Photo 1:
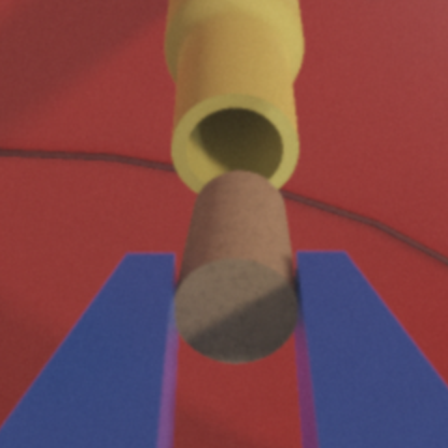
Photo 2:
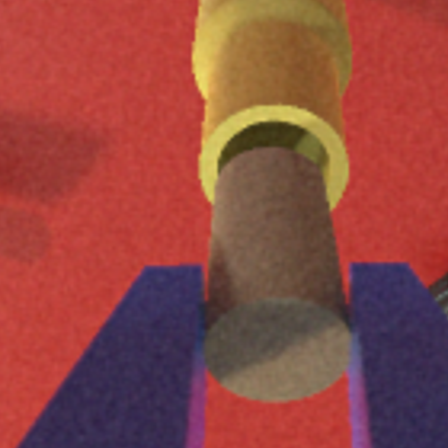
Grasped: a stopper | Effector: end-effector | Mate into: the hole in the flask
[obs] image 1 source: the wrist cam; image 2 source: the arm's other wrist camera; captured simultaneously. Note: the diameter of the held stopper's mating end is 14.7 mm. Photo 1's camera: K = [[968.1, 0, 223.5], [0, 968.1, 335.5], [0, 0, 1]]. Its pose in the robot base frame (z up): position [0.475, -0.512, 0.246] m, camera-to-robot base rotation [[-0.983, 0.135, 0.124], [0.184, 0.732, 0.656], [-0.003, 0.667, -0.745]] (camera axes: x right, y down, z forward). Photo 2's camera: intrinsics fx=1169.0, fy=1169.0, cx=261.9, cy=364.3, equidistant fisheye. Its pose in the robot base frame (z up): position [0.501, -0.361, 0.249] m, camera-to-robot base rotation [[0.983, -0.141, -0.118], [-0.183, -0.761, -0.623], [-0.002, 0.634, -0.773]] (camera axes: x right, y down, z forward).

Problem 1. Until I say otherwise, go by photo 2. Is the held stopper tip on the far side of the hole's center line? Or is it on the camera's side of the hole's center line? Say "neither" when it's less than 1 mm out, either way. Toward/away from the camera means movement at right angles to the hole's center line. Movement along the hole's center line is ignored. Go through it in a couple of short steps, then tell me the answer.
Photo 2: tip at (270, 192), hole at (274, 171)
Photo 1: tip at (239, 213), hole at (235, 151)
Let g be the gap along the axis, d the offset away from photo 2's camera, and s the offset to the right in photo 2
s ≈ -0.5 mm
In photo 2 it looks 2.5 mm out along the axis: 0.5 g + 0.87 d = 2.5
In photo 1 it looks 8.9 mm out along the axis: 0.52 g - 0.86 d = 8.9
Solving: g = 11.2 mm, d = -3.6 mm
=> Camera's side

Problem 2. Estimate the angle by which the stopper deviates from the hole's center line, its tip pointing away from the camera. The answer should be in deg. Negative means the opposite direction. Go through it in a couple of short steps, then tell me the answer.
If it were straight, the stopper would be seen about 31° from end-on
It's seen about 38° from end-on
Its tail end leans 38 - 31 = 7° away from the camera, so its tip points towards the camera
=> -7
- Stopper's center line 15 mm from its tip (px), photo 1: (237, 264)
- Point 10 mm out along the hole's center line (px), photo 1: (235, 187)
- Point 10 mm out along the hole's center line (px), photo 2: (274, 211)
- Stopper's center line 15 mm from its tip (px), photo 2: (274, 275)
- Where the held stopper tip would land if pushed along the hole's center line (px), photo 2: (269, 146)
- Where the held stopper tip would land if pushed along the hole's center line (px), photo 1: (238, 171)

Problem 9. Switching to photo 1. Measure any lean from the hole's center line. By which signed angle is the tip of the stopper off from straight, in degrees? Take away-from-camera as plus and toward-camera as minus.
+7°
